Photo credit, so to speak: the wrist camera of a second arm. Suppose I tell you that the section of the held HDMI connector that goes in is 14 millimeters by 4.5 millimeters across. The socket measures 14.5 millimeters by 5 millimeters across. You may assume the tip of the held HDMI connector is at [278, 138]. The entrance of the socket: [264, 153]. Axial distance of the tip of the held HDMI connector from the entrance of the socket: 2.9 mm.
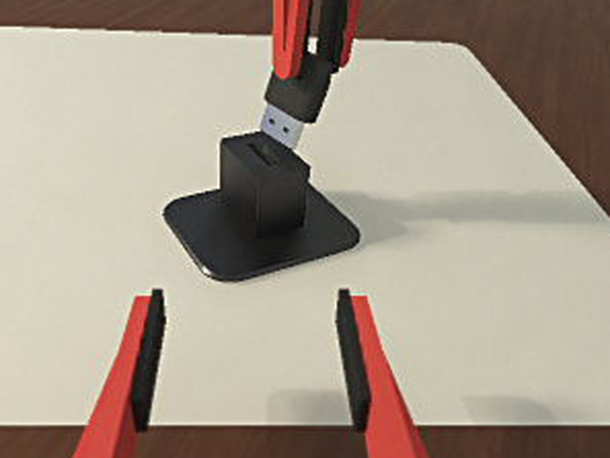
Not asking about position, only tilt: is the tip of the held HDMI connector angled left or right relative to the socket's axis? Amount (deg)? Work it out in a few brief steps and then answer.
Tip at [278, 138]
20 mm back along its center line: [301, 75]
If it were straight, that would be at [284, 75]
The difference has a component of 17.7 px right
At about 3.44 px/mm, that's 17.7 / 3.44 = 5.1 mm
Its upper end leans asin(5.1 / 20) = 15° that way, so its tip points left
So: 15° left

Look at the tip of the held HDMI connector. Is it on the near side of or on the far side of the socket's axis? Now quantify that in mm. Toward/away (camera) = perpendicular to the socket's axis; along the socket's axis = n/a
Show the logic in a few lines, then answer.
Tip at [278, 138], socket at [264, 153]
Gap along the axis ≈ 2.9 mm
Pushed straight in, it lands at [278, 147]
Its miss has a component of 6.6 px to the far side
Scale that way ≈ 1.54 px/mm
Offset = 6.6 / 1.54 = 4.3 mm
So: 4.3 mm to the far side

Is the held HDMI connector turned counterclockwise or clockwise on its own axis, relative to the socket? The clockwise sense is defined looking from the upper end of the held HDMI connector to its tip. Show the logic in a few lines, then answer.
Across its tip, its midline runs from [263, 129] to [294, 148]
Matched to the socket, that would run from [267, 129] to [290, 148]
So it's rolled about 16° counterclockwise
So: counterclockwise

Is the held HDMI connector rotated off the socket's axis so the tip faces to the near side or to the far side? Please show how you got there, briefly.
If it were straight, the held HDMI connector would be seen about 63° from end-on
It's seen about 74° from end-on
Its upper end leans 74 - 63 = 11° to the far side, so its tip points to the near side
So: near side
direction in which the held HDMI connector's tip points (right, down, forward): [-0.31, 0.81, 0.50]
